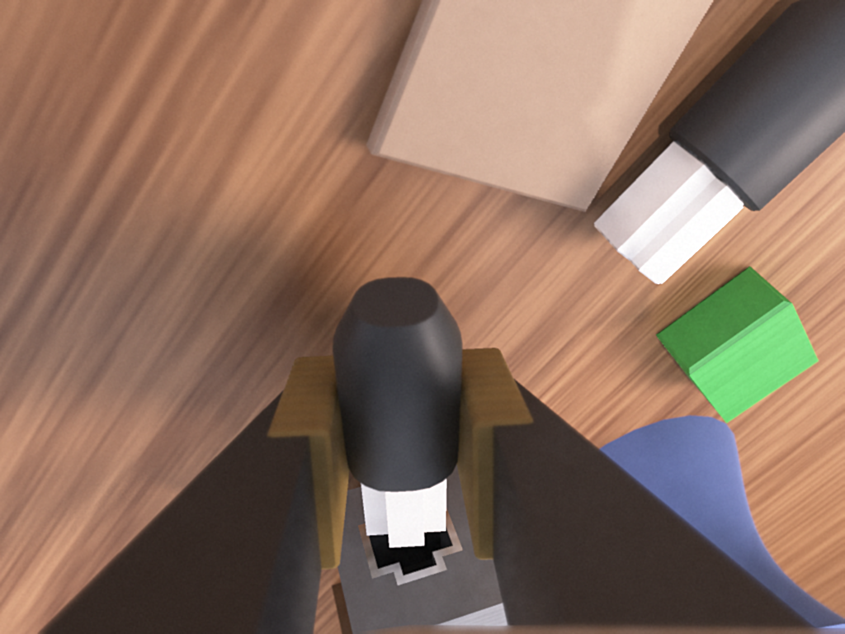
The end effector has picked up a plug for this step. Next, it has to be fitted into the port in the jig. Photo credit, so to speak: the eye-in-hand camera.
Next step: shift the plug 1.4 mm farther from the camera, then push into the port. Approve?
No. That move goes the wrong way. Swing the plug's rear end 2.1° left and 2.5° closer to the camera, pivoting on its tip. Roll it 13.8° counterclockwise, as seen from its rear end. Shift the plug 1.4 mm closer to the camera. Then push it straight in.
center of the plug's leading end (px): (405, 514)
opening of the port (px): (409, 537)
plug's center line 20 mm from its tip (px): (401, 425)
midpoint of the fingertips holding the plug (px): (400, 408)
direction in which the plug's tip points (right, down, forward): [0.01, 0.78, 0.63]
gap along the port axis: 4.3 mm
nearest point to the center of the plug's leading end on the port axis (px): (407, 522)
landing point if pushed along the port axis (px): (407, 530)
